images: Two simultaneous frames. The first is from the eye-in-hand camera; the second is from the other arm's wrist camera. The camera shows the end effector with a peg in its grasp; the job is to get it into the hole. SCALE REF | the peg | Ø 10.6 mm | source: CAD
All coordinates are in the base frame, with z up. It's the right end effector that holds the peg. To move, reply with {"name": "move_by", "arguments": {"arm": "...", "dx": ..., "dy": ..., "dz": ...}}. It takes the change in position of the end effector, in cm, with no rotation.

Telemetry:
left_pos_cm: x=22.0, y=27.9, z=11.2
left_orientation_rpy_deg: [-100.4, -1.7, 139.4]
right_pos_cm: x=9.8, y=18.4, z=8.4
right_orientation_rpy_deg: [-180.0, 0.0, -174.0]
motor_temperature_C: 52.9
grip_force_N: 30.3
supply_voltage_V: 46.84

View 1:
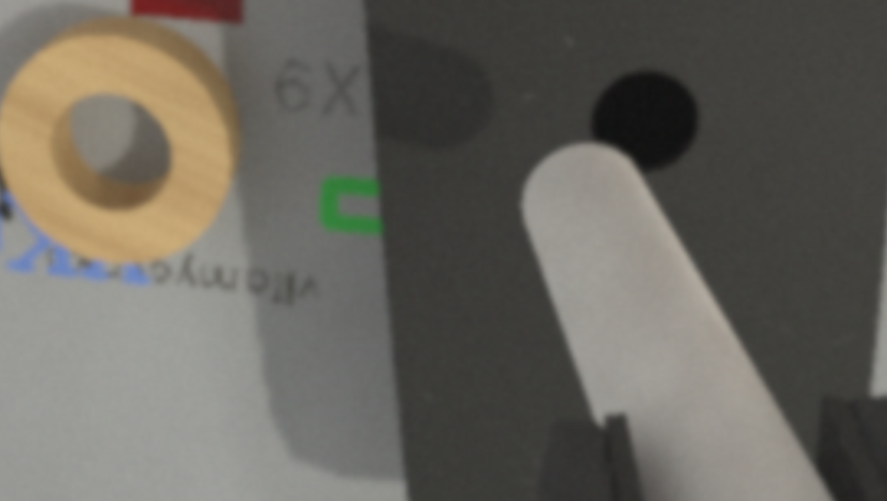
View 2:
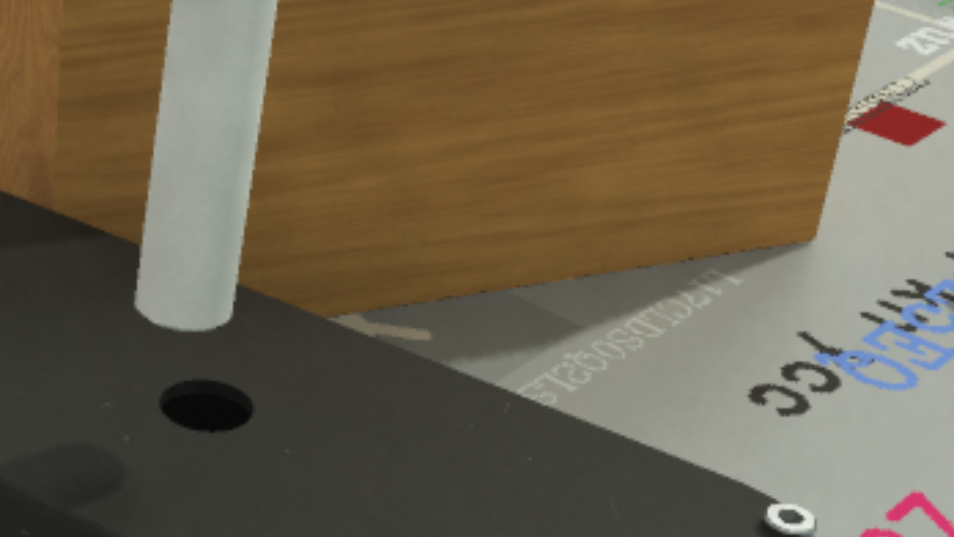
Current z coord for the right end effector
8.4 cm
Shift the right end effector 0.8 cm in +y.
{"name": "move_by", "arguments": {"arm": "right", "dx": 0.0, "dy": 0.8, "dz": 0.0}}
